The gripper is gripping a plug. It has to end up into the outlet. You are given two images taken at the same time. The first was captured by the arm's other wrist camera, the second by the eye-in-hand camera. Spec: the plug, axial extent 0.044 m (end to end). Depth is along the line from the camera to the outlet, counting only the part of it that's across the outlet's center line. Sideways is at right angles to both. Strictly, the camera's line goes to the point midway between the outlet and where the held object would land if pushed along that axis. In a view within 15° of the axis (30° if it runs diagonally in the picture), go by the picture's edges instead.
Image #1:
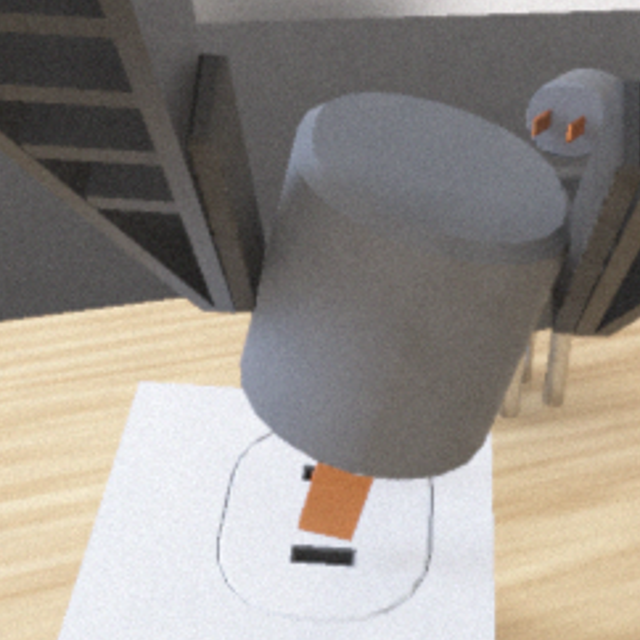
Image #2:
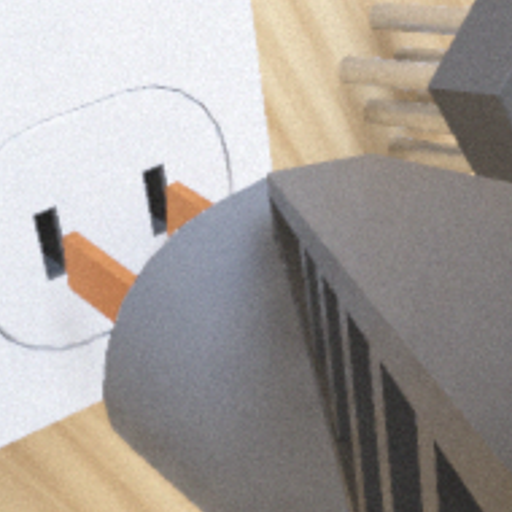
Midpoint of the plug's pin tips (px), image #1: (328, 495)
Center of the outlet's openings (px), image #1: (328, 513)
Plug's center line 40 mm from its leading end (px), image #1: (427, 200)
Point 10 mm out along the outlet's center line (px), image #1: (328, 455)
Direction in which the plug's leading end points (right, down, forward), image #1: [-0.27, 0.77, 0.57]
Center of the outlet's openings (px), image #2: (106, 221)
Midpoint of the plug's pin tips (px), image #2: (121, 231)
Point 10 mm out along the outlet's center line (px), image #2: (156, 250)
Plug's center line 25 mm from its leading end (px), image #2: (299, 358)
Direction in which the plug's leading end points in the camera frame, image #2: [-0.59, -0.49, 0.64]
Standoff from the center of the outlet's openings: 3 mm
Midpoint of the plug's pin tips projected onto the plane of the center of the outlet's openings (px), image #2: (104, 222)
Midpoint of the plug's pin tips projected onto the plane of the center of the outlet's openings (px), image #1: (328, 514)
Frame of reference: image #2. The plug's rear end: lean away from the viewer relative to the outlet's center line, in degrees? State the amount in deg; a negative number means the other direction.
14
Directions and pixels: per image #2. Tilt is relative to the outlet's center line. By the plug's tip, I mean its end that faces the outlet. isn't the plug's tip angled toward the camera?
yes
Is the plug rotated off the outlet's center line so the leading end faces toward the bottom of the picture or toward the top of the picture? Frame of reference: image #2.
Up
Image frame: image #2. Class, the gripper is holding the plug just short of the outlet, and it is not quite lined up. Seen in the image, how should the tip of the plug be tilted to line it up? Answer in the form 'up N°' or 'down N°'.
down 4°
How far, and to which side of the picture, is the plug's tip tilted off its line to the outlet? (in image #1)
14° to the left
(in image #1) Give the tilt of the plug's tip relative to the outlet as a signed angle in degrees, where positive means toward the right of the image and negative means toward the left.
-14°
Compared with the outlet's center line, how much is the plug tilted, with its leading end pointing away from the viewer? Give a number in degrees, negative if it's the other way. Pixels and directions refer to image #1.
-6
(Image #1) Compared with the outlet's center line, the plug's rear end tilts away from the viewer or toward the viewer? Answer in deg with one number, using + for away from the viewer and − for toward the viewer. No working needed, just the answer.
6
